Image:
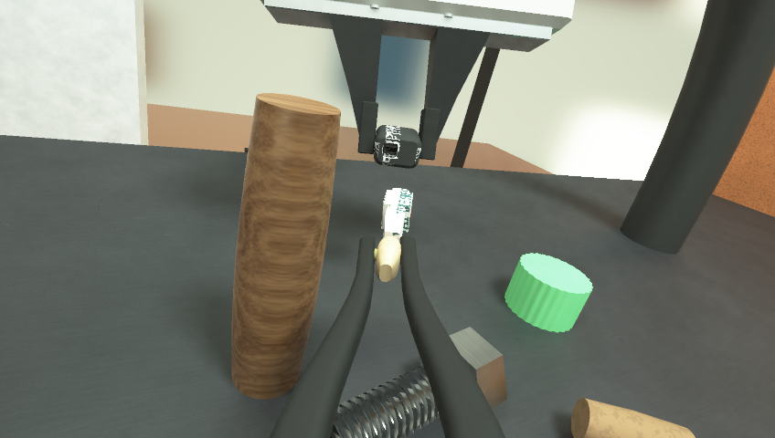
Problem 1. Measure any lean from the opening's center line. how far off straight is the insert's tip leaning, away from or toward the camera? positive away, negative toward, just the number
-3°
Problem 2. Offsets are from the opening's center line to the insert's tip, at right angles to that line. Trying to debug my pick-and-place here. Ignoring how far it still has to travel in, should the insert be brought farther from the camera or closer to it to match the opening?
Closer
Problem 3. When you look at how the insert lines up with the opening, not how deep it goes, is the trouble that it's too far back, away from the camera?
Yes
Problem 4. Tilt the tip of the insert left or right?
Left
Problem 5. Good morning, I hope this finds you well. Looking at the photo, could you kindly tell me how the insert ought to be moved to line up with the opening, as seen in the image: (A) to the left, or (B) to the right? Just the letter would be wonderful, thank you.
A
